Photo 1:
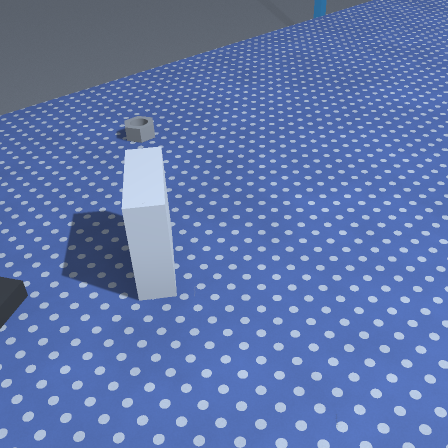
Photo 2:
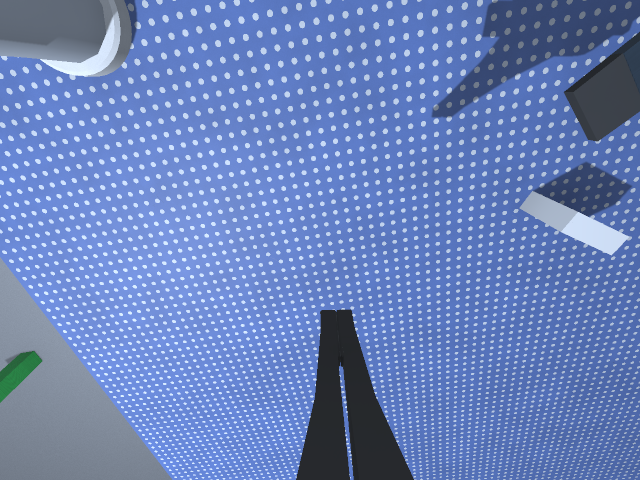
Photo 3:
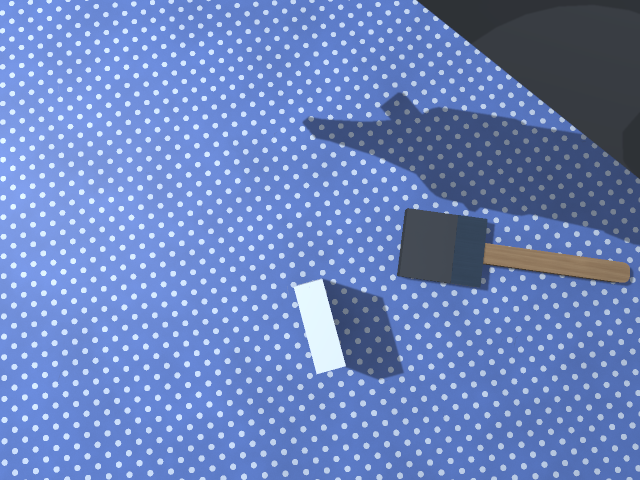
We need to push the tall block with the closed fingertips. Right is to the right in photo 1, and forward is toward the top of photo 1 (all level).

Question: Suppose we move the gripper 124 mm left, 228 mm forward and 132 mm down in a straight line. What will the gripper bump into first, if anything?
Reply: The tall block
